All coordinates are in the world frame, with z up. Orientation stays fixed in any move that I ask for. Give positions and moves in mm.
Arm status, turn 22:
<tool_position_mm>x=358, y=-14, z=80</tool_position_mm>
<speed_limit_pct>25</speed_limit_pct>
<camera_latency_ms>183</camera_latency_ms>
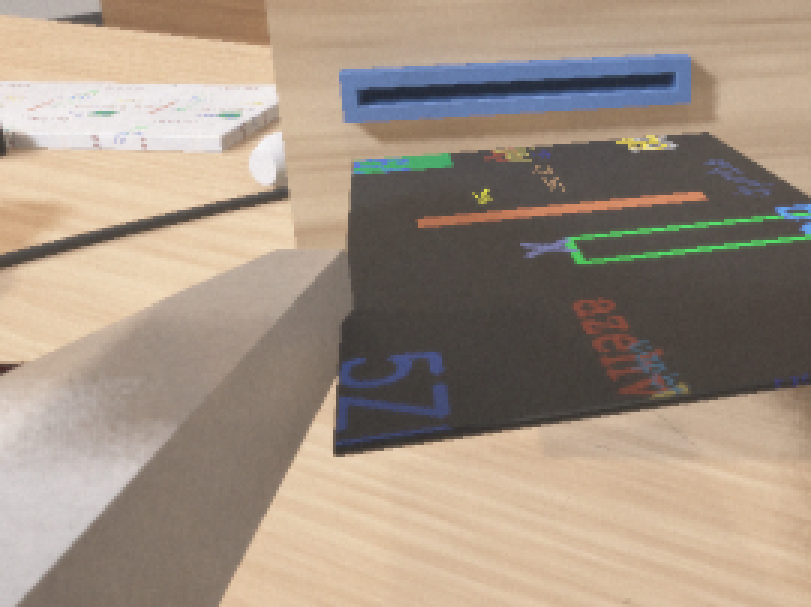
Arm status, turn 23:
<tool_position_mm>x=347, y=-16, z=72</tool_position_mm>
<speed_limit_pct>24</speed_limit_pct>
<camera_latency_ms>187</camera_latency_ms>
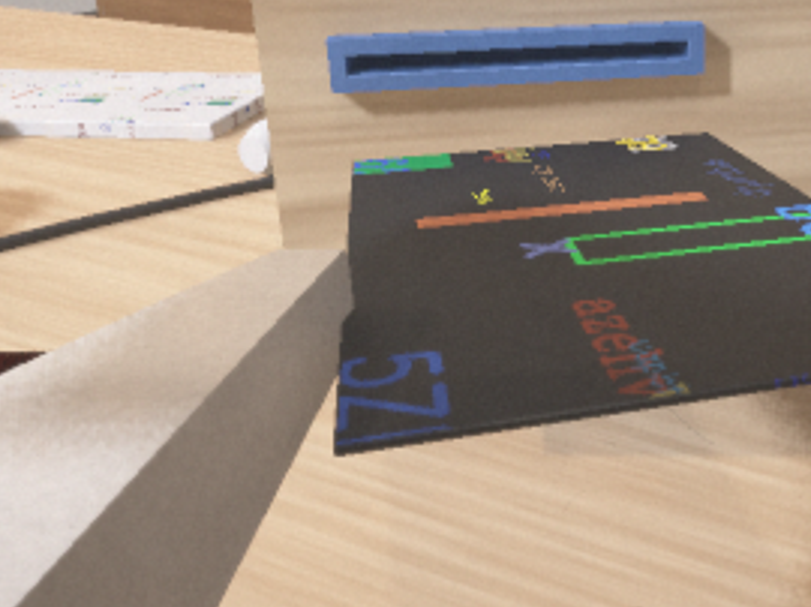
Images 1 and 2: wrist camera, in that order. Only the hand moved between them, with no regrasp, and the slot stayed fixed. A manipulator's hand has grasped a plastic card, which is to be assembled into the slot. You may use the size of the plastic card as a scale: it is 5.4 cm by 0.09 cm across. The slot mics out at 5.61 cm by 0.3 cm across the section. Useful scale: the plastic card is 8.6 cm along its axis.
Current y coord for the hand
-16 mm
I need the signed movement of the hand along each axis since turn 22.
x=-11, y=-2, z=-8
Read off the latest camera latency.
187 ms
